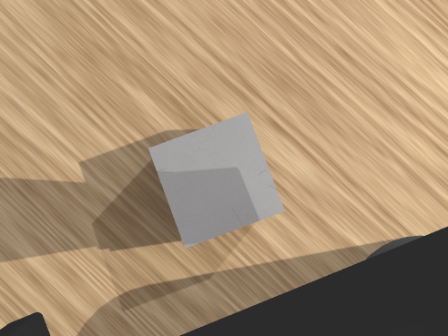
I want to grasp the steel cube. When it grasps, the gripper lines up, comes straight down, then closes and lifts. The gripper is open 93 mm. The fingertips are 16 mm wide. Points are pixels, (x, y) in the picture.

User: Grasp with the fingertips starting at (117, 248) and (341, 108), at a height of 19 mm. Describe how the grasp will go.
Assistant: It's held firmly, and lifts cleanly.
